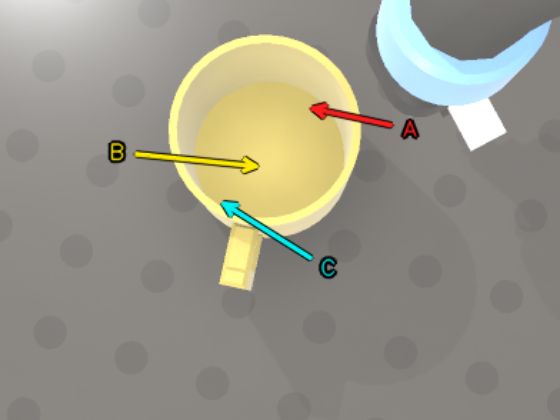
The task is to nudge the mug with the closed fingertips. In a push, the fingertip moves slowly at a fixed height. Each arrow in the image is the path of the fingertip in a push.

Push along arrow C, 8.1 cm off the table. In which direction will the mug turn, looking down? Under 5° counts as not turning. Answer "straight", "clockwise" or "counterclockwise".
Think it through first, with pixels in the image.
The push goes from (310, 257) to (224, 203).
In the image, it goes mostly left.
The center of mass is at (265, 158). Projected to the push's height, it's at (262, 146).
The push's line passes below the center of mass.
Pushing left, below the center of mass, turns it clockwise.
Answer: clockwise
